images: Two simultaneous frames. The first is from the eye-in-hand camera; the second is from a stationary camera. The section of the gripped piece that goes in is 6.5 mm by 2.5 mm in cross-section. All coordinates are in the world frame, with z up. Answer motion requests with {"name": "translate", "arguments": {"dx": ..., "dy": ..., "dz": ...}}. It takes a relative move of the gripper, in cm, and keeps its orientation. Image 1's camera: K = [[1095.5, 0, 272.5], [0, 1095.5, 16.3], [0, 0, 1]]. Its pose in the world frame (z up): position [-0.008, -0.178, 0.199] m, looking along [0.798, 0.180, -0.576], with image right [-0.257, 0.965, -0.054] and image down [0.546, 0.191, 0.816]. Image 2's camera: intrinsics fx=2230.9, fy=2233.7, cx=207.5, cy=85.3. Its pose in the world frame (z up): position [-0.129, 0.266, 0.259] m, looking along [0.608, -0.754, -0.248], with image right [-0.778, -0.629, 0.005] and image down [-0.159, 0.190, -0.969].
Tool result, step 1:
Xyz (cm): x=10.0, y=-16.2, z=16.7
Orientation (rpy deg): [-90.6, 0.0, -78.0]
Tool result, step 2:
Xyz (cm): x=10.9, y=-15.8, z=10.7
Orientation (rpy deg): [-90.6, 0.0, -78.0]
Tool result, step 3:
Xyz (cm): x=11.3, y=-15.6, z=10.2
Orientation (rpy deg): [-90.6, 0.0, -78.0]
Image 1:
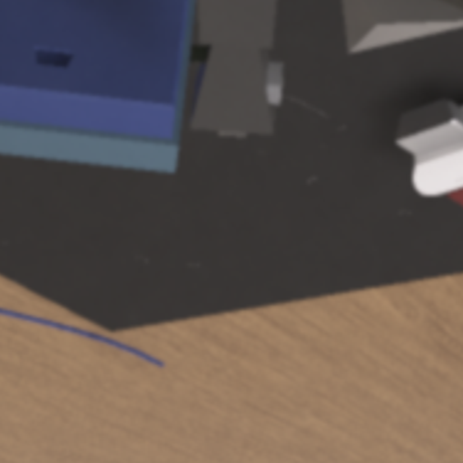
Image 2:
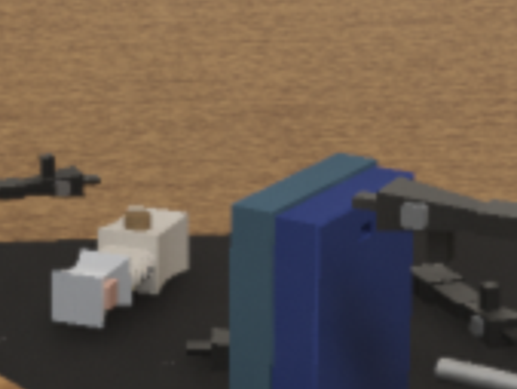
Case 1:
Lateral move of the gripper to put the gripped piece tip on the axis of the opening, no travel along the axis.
{"name": "translate", "arguments": {"dx": 0.4, "dy": -3.5, "dz": -2.0}}
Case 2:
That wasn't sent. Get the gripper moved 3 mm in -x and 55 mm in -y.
{"name": "translate", "arguments": {"dx": -0.3, "dy": -5.5, "dz": 0.0}}
